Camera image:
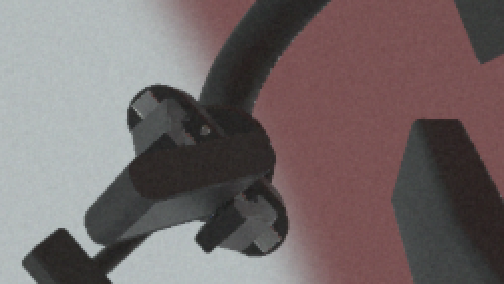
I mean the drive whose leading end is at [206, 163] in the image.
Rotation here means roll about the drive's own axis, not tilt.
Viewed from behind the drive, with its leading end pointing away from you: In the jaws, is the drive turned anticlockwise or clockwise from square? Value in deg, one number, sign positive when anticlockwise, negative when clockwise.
+24
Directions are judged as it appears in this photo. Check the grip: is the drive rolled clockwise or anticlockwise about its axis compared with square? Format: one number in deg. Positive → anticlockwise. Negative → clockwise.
-24
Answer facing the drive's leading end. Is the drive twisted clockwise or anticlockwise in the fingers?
Clockwise
